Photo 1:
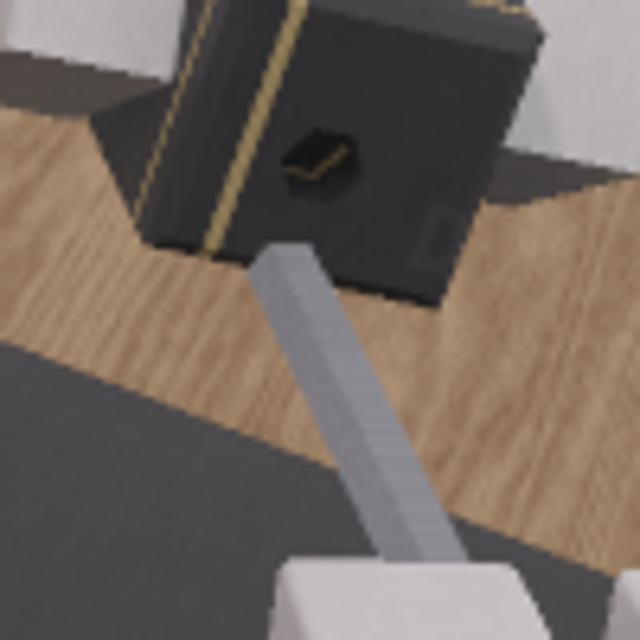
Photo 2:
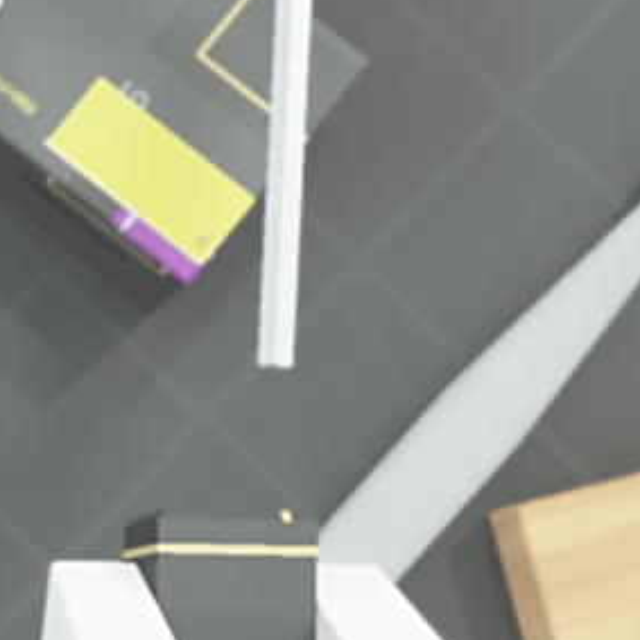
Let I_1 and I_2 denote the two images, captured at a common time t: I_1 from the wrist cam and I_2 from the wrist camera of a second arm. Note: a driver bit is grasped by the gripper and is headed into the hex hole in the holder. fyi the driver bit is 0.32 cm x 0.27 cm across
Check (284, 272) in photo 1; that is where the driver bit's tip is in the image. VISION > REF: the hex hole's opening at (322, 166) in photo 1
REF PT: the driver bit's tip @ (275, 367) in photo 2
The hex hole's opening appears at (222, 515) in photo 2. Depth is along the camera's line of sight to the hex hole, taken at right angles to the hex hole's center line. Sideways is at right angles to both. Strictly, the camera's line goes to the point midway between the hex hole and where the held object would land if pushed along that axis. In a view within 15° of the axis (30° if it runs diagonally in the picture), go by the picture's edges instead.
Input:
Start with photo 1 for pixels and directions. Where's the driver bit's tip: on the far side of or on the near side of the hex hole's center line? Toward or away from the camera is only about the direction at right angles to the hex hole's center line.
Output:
Near side

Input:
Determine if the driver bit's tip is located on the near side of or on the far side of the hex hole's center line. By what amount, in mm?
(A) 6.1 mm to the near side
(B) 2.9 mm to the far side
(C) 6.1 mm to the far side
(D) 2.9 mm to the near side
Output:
D

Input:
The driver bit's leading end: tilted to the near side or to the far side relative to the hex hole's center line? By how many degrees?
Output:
Far side, 2°

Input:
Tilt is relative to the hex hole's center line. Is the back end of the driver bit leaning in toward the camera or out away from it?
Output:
toward

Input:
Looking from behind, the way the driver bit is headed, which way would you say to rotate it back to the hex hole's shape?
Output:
Clockwise.

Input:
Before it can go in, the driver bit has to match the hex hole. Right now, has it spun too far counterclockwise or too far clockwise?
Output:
counterclockwise

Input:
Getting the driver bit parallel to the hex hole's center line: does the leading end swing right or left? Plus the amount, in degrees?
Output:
0°
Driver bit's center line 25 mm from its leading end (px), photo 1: (409, 529)
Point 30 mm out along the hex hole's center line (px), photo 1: (486, 465)
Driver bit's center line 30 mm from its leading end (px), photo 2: (292, 32)
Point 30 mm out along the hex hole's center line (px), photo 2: (229, 181)
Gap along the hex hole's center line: 13.4 mm
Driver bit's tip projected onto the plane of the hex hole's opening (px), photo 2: (272, 517)
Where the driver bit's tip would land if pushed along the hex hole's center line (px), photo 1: (221, 149)
